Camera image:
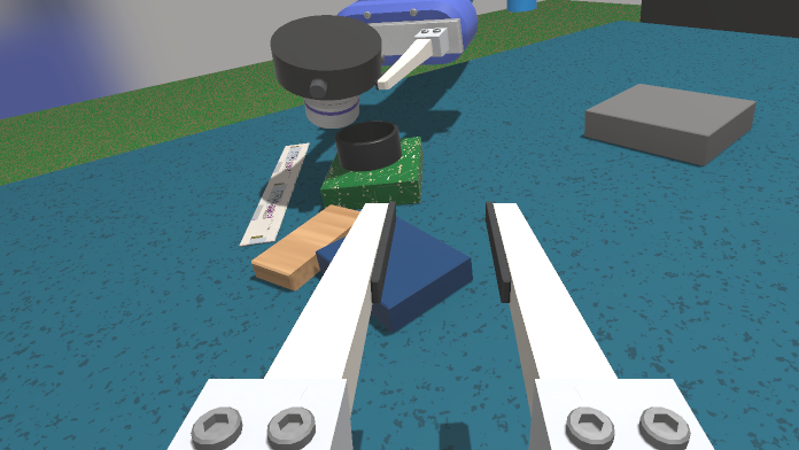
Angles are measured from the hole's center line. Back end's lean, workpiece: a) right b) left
a
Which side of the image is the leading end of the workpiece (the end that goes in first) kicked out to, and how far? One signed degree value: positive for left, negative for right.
6°
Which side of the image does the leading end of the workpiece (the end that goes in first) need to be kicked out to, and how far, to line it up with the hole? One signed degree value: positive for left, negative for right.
-6°
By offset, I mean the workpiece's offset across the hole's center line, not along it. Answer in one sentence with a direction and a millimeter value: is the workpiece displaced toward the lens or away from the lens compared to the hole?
It is displaced 18.6 mm away from the lens.
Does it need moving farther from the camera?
No.
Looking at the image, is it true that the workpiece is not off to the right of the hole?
Yes
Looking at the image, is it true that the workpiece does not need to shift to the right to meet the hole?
No
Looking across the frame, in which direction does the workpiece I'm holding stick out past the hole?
To the left.
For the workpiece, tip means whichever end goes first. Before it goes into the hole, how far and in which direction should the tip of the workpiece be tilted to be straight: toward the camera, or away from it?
20° toward the camera
